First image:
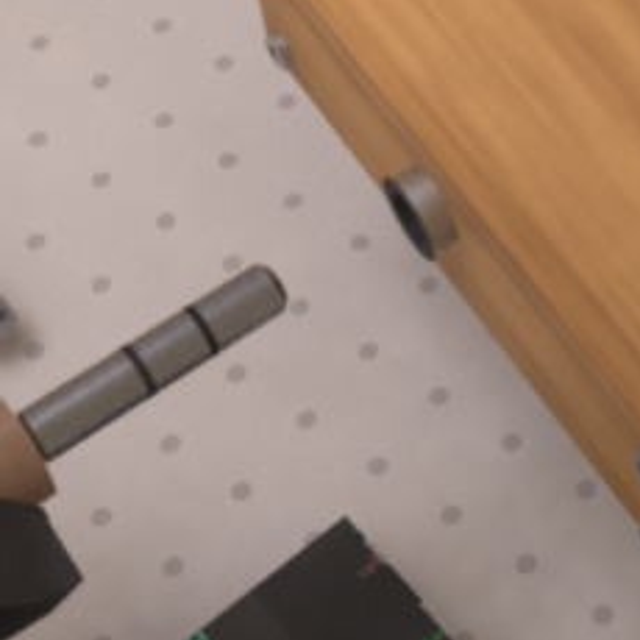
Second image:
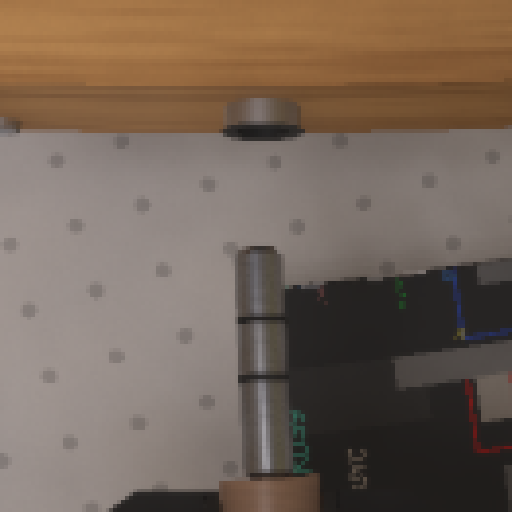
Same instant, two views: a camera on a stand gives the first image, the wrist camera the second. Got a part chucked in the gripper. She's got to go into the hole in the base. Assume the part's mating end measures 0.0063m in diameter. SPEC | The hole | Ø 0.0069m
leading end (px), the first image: [276, 283]
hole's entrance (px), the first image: [408, 218]
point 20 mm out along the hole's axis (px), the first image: [249, 313]
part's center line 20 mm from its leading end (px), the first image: [112, 387]
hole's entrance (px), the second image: [262, 131]
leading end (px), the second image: [257, 249]
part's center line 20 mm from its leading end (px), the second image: [265, 401]
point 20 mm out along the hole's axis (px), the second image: [262, 280]
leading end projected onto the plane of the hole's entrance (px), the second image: [257, 129]
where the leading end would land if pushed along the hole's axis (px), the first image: [404, 207]
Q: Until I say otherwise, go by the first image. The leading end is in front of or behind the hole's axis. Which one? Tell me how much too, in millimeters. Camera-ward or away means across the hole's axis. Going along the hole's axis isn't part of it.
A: 1 mm in front
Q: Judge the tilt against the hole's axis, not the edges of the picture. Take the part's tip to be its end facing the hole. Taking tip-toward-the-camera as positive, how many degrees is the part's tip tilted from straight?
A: -3 degrees
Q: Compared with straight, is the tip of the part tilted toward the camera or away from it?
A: The tip is tilted 3° away from the camera.
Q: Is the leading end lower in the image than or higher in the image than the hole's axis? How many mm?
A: 1 mm higher
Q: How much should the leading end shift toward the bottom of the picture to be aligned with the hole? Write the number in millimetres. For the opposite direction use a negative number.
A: 1
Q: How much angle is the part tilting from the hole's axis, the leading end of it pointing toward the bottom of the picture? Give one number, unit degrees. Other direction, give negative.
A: -2
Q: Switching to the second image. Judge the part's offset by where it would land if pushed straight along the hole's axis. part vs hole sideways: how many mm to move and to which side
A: 1 mm, right
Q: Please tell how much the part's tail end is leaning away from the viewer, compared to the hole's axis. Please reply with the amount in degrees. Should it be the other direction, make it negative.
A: -1
